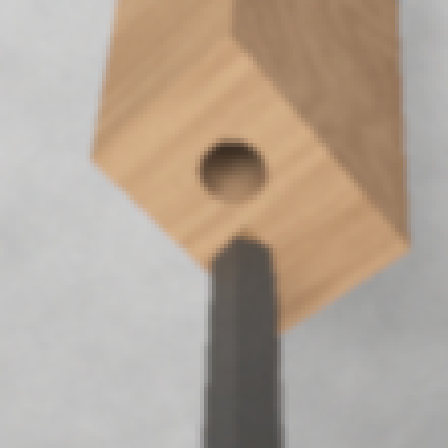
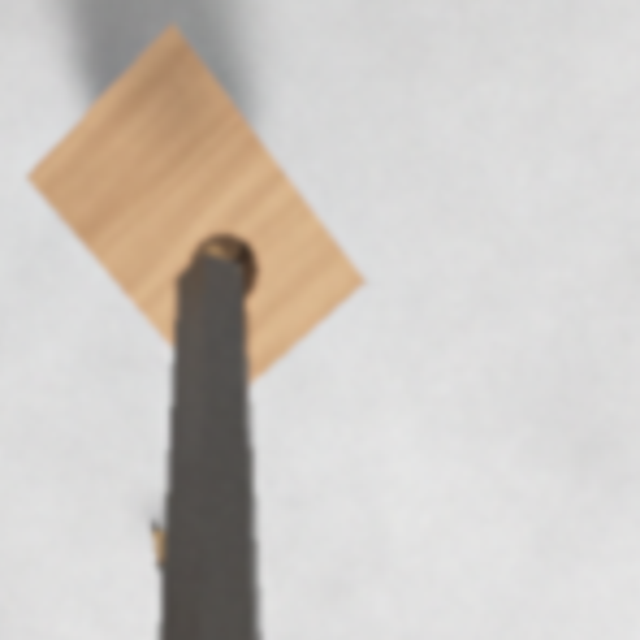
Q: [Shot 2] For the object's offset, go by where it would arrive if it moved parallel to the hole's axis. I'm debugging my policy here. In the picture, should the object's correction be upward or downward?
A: Downward
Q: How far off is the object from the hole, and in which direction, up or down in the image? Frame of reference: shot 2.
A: 3.6 mm up
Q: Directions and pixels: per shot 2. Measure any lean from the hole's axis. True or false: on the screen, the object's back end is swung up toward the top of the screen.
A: False
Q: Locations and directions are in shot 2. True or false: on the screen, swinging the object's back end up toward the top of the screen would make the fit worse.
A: False
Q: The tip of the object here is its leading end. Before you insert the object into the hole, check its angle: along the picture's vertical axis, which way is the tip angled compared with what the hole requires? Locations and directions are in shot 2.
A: Up
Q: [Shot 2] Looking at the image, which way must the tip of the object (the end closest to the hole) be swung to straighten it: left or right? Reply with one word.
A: left
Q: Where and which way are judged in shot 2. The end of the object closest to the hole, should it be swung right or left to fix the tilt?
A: It should be swung left.
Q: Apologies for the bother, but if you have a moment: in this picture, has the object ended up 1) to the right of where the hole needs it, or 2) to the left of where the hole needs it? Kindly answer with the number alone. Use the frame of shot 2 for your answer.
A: 2
